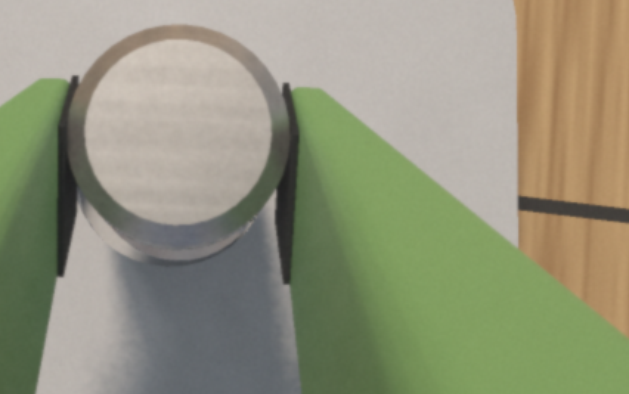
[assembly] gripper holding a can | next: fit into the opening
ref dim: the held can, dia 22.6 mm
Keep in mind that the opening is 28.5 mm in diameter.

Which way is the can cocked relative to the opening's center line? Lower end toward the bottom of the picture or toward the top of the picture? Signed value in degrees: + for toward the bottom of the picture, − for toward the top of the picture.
0
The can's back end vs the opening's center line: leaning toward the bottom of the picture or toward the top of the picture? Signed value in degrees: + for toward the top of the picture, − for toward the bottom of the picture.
0
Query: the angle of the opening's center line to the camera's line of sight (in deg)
6°
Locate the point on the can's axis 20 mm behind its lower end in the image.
(179, 162)
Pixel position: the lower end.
(179, 177)
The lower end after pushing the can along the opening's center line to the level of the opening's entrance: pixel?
(179, 184)
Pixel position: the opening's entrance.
(171, 166)
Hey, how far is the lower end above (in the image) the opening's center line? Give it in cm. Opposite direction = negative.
-0.26
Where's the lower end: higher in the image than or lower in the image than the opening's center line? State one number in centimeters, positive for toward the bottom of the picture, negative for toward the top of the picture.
0.26
